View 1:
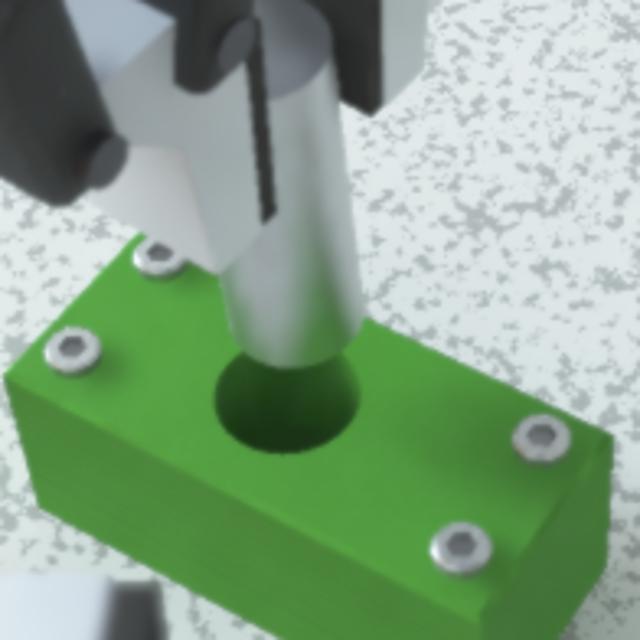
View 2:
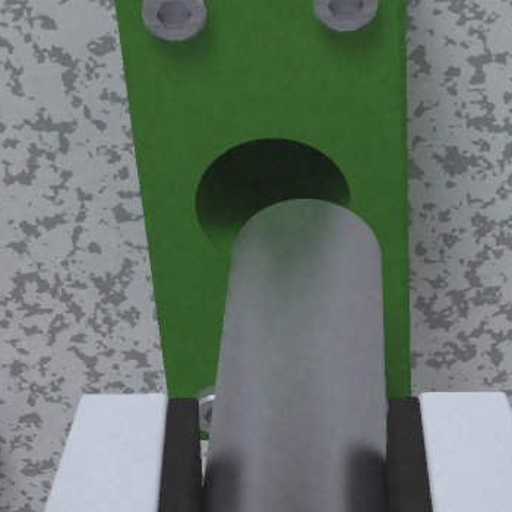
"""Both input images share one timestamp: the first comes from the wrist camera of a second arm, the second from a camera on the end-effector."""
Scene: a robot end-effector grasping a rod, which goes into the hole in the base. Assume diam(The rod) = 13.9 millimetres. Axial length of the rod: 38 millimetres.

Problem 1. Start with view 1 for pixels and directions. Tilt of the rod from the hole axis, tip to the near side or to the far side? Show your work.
Tip at (296, 312)
20 mm back along its center line: (275, 183)
If it were straight, that would be at (281, 177)
The difference has a component of 5.2 px to the near side
At about 7.71 px/mm, that's 5.2 / 7.71 = 0.7 mm
Its tail end leans asin(0.7 / 20) = 2° that way, so its tip points to the far side
Final answer: Far side
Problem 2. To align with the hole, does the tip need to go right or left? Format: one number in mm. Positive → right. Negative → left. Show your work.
Tip at (296, 312), hole at (287, 394)
Gap along the axis ≈ 9.9 mm
Pushed straight in, it lands at (303, 373)
Its miss has a component of 17.9 px right
Scale that way ≈ 9.66 px/mm
Offset = 17.9 / 9.66 = 1.9 mm
Final answer: -1.9
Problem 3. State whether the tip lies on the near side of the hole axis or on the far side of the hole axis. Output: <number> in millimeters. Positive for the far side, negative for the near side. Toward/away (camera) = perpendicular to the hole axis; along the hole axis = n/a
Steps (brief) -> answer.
View 1: tip at (296, 312), hole at (287, 394)
View 2: tip at (306, 261), hole at (273, 204)
Let g be the gap along the axis, d the offset away from view 1's camera, and s the offset to the right in view 1
s ≈ 1.9 mm
In view 1 it looks 8.1 mm out along the axis: 0.61 g + 0.79 d - 0.01 s = 8.1
In view 2 it looks 5.2 mm out along the axis: 0.56 g - 0.57 d + 0.6 s = 5.2
Solving: g = 9.9 mm, d = 2.6 mm
Final answer: 2.6
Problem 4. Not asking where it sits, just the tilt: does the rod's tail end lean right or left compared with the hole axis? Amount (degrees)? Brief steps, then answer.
Tip at (296, 312)
20 mm back along its center line: (275, 183)
If it were straight, that would be at (281, 177)
The difference has a component of 6.4 px left
At about 10.64 px/mm, that's 6.4 / 10.64 = 0.6 mm
Its tail end leans asin(0.6 / 20) = 2° that way, so its tip points right
Final answer: Left, 2°
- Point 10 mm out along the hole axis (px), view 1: (280, 333)
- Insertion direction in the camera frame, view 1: [0.01, 0.67, 0.74]
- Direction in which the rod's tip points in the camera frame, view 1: [0.04, 0.64, 0.77]
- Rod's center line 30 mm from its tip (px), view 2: (295, 499)
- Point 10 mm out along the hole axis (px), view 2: (272, 265)
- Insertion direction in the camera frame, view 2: [0.00, -0.53, 0.85]
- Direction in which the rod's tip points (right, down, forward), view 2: [0.05, -0.54, 0.84]
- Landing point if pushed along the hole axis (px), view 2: (304, 201)
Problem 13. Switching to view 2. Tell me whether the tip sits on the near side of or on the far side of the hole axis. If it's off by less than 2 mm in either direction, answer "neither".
neither
